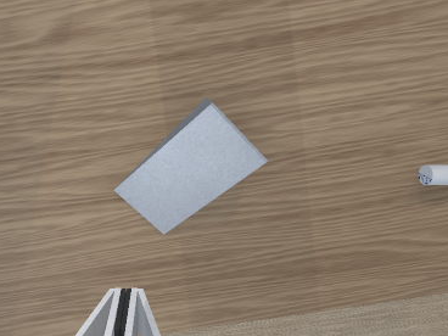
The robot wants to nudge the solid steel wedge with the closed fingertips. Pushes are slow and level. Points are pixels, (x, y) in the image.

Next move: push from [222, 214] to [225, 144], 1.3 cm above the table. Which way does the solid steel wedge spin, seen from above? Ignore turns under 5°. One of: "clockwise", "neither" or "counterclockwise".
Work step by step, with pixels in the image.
In the image, it goes mostly up.
The center of mass is at [198, 160].
The push's line passes right of the center of mass.
Pushing up, right of the center of mass, turns it counterclockwise.
Answer: counterclockwise
